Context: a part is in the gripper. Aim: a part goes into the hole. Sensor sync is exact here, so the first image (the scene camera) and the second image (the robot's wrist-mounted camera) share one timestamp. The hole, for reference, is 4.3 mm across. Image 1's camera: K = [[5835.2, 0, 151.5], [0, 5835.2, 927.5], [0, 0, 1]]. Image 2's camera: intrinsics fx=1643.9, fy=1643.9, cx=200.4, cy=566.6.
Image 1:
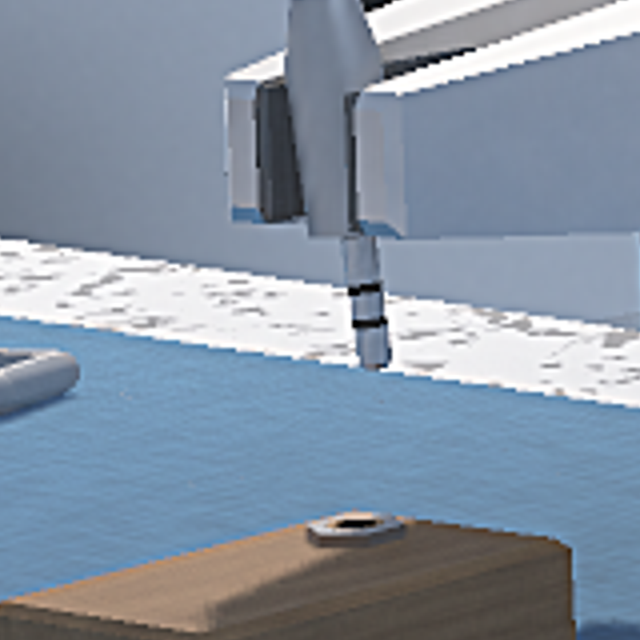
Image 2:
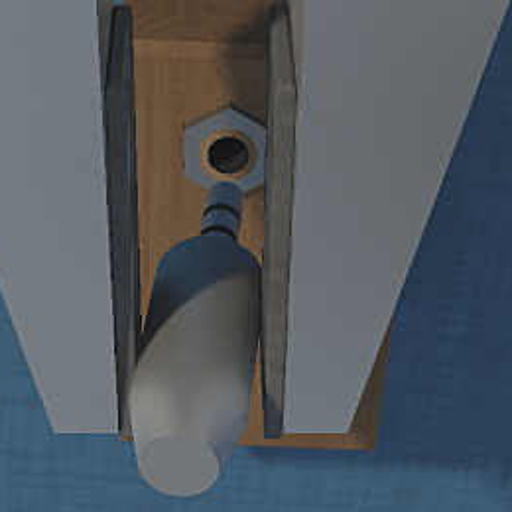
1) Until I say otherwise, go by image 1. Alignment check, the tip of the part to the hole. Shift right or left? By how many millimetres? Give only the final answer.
3.0 mm left

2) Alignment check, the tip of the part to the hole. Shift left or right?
Left

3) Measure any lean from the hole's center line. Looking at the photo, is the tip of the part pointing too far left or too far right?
It's pointing too far right.

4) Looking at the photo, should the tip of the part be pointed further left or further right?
It should be pointed further left.

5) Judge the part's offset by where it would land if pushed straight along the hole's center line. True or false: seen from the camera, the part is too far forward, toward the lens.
False
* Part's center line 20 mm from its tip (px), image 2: (203, 324)
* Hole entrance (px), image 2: (228, 155)
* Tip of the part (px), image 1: (376, 367)
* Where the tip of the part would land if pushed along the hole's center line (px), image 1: (384, 515)
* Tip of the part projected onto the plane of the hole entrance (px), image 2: (227, 115)
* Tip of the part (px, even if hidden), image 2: (226, 194)

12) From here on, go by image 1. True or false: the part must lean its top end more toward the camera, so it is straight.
True

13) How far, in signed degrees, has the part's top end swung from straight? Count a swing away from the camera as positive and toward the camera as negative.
+2°
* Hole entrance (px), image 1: (355, 524)
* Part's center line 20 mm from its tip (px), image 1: (348, 170)
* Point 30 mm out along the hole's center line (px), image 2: (225, 326)
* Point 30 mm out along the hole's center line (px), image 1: (338, 227)
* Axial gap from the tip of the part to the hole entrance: 15.1 mm

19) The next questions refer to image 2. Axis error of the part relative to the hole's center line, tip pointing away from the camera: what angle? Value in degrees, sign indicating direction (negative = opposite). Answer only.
-2

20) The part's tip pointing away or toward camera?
toward
